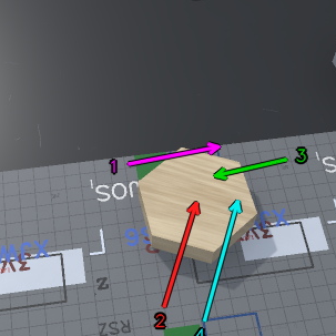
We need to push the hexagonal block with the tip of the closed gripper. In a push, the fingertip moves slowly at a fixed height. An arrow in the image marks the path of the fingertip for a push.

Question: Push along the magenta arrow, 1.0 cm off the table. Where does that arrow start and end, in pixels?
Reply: From (129, 163) to (218, 146)

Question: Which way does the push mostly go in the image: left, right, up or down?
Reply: right

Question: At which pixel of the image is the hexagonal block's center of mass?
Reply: (196, 204)

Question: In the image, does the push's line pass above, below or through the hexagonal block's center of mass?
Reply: Above it

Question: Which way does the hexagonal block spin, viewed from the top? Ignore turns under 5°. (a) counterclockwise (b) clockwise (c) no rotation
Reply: b
